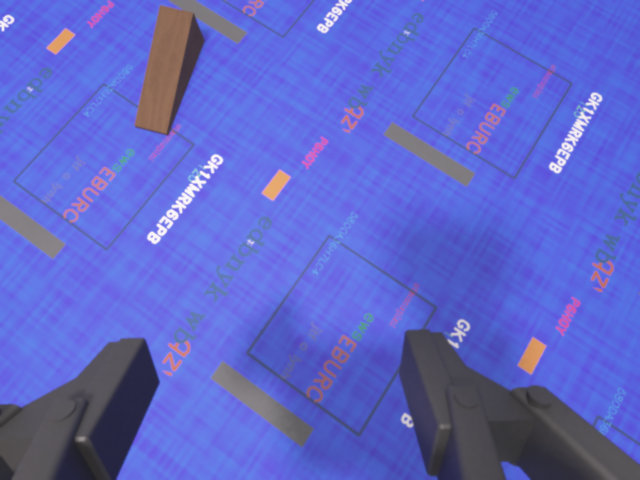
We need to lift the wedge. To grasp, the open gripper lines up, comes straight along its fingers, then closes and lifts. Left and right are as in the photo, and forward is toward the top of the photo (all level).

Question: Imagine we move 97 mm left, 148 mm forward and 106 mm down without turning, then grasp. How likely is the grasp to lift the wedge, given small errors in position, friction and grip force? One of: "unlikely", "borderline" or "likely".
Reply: borderline
